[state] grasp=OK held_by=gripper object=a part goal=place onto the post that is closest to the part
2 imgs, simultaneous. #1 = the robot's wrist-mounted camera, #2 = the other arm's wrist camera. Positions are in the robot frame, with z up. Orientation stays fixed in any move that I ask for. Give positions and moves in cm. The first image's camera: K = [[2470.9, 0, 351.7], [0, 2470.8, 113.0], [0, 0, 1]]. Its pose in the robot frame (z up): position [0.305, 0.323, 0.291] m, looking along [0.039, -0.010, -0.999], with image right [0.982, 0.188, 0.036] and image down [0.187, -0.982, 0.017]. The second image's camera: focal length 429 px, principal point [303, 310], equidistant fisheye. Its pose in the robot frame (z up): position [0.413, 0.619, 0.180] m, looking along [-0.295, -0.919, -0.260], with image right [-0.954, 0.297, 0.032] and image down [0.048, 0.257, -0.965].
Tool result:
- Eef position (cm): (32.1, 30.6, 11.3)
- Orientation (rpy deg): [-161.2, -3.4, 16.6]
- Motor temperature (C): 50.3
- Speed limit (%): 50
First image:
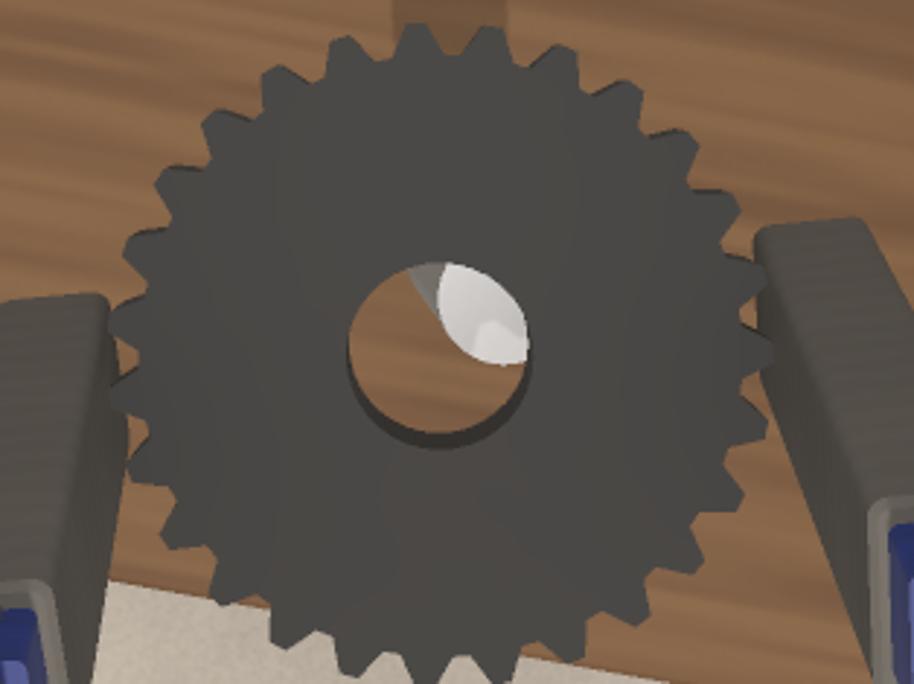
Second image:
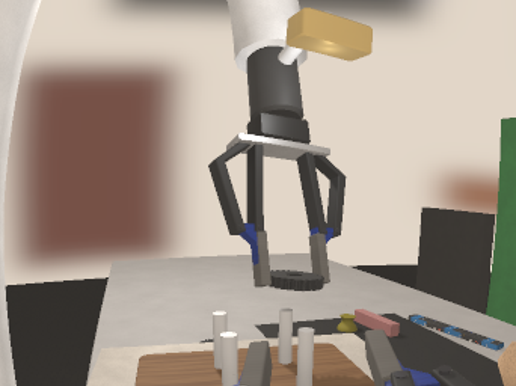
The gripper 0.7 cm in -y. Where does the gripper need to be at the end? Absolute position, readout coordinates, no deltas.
(32.1, 29.9, 11.3)
